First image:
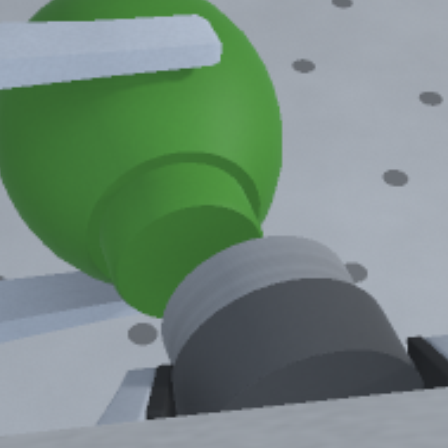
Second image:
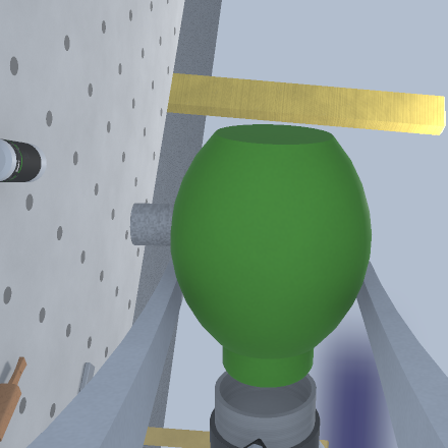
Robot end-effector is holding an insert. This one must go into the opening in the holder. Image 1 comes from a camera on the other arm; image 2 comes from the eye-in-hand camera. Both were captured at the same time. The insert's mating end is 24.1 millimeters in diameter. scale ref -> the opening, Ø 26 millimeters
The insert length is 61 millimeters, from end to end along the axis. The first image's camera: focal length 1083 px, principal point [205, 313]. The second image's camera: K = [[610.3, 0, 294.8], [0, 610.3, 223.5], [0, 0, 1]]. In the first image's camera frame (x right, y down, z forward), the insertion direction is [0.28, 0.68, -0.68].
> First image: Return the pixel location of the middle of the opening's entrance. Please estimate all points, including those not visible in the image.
[256, 311]
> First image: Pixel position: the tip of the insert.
[190, 264]
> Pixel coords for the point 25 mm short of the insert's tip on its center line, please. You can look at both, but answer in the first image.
[151, 167]
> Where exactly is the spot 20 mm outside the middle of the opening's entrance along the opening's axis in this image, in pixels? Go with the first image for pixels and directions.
[217, 226]
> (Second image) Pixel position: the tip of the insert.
[267, 363]
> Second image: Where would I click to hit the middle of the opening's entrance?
[265, 386]
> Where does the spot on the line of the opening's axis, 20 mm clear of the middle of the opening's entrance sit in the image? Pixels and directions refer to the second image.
[266, 323]
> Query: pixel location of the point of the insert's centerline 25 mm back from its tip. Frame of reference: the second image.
[270, 276]
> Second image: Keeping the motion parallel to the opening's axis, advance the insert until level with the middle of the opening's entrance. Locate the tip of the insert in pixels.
[267, 400]
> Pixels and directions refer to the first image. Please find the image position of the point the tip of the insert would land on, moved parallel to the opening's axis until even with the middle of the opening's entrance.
[212, 316]
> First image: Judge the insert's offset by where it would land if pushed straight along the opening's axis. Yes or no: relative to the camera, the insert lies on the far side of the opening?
No
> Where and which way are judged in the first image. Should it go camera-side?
No.
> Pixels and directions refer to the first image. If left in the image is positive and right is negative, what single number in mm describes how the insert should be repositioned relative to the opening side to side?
-6 mm
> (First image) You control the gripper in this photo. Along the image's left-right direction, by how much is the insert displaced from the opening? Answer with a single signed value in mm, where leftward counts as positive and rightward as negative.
+6 mm
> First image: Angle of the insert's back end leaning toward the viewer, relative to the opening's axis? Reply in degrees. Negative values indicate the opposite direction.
0
